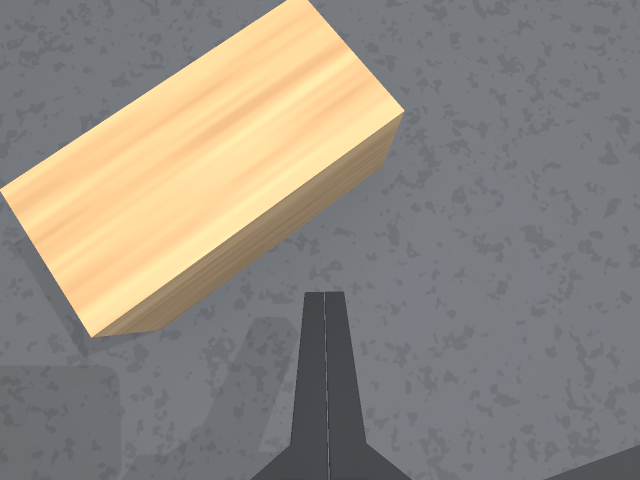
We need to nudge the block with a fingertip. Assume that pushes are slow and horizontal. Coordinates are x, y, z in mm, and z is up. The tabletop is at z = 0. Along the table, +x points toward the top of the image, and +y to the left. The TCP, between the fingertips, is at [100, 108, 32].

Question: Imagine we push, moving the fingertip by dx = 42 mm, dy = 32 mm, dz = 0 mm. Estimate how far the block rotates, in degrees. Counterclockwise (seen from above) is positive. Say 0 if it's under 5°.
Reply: 0
